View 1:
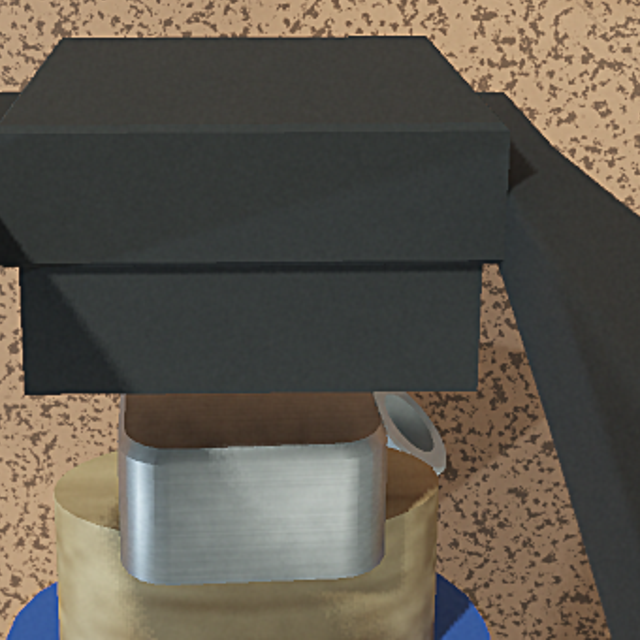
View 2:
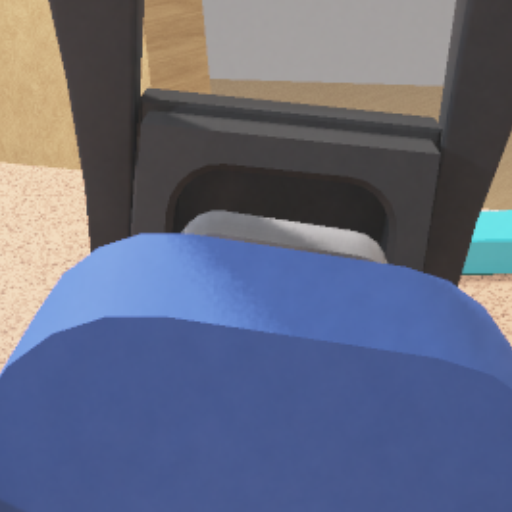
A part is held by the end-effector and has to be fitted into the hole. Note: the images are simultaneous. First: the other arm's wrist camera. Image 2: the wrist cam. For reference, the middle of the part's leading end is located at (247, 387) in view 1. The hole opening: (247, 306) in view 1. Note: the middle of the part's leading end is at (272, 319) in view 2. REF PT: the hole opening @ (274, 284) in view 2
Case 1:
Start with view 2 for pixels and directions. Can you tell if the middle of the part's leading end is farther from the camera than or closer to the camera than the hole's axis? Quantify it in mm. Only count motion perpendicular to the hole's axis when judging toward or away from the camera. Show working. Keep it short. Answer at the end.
View 2: leading end at (272, 319), hole at (274, 284)
View 1: leading end at (247, 387), hole at (247, 306)
Let g be the gap along the axis, d the offset away from view 2's camera, and s the offset to the right in view 2
s ≈ -0.2 mm
In view 2 it looks 4.6 mm out along the axis: 0.26 g + 0.97 d = 4.6
In view 1 it looks 8.3 mm out along the axis: 0.93 g - 0.37 d + 0.03 s = 8.3
Solving: g = 9.8 mm, d = 2.1 mm
So: Farther, 2.1 mm
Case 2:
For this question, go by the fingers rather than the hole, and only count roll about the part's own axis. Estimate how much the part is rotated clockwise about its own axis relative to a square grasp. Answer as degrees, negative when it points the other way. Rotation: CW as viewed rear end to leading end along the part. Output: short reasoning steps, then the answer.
Across its leading end, its midline runs from (175, 305) to (369, 334)
Square in the fingers, that would run from (174, 318) to (371, 321)
So it's rolled about 8° clockwise
So: 8
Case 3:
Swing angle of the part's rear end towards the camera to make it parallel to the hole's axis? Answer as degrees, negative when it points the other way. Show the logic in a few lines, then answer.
If it were straight, the part would be seen about 17° from end-on
It's seen about 17° from end-on
Its rear end leans 17 - 17 = 0°
So: 0
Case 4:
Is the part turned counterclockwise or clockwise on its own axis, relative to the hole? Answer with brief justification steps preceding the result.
Across its leading end, its midline runs from (175, 305) to (369, 334)
Matched to the hole, that would run from (174, 310) to (370, 329)
So it's rolled about 3° clockwise
So: Clockwise
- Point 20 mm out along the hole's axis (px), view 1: (248, 487)
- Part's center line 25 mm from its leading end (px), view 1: (248, 601)
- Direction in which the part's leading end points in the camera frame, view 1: [0.00, -0.98, -0.22]
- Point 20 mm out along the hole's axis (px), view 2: (274, 328)
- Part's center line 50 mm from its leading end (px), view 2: (270, 476)
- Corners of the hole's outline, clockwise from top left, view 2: (177, 166), (395, 189), (366, 394), (160, 373)
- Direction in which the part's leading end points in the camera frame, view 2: [0.03, -0.37, 0.93]
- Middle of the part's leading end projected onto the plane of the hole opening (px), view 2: (272, 299)
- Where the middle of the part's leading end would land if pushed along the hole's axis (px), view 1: (247, 299)
